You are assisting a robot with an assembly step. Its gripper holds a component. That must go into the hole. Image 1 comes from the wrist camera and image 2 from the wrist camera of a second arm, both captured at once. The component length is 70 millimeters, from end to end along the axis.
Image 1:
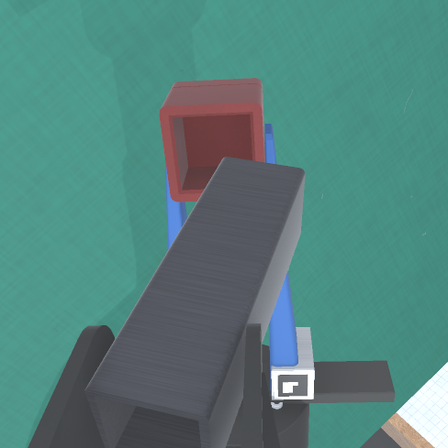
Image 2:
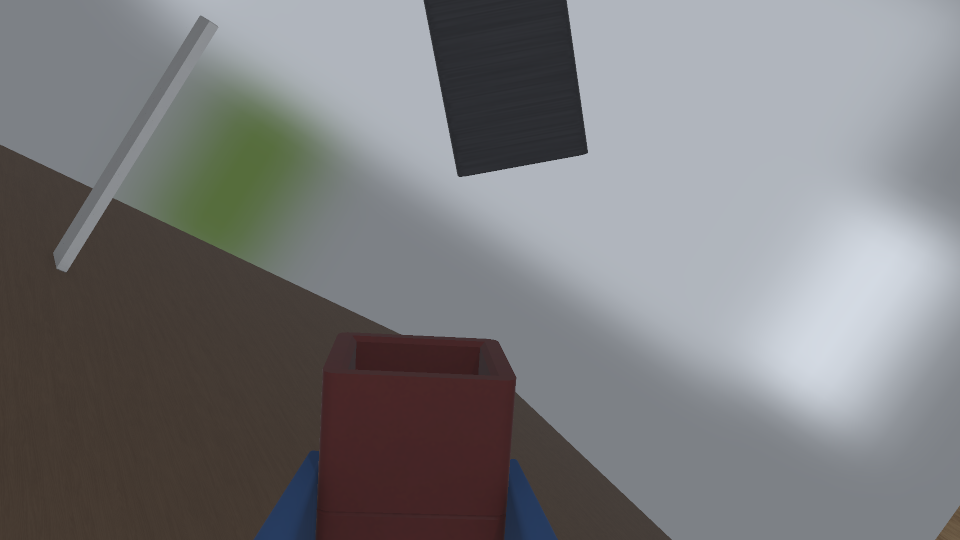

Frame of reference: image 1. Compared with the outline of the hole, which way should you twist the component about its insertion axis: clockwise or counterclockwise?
Twist it counterclockwise.
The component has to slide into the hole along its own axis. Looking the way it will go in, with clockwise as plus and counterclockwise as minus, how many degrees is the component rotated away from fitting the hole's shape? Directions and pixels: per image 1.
+5°
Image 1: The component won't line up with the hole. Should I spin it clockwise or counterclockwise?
Spin it 5° counterclockwise.
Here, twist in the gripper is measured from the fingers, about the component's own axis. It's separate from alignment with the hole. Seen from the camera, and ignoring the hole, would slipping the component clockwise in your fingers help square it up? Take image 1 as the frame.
No
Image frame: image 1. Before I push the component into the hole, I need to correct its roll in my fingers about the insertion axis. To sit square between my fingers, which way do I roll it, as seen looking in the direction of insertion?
Counterclockwise
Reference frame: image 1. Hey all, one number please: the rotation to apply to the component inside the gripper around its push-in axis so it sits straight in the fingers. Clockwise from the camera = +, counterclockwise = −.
-2°
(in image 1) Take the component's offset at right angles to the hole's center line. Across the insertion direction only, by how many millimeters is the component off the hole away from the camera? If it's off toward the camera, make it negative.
-2.8 mm
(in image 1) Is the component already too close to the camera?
Yes
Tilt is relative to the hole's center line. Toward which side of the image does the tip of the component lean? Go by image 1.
Right
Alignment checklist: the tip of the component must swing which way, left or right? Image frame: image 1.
left
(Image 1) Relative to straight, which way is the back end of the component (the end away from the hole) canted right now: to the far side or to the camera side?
Far side
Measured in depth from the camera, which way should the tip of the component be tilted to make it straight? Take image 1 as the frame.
Away from the camera
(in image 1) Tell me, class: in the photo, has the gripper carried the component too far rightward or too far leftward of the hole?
It has carried it too far rightward.
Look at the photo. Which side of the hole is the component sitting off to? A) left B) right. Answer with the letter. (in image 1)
B
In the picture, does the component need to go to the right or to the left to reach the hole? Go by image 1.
It needs to go to the left.
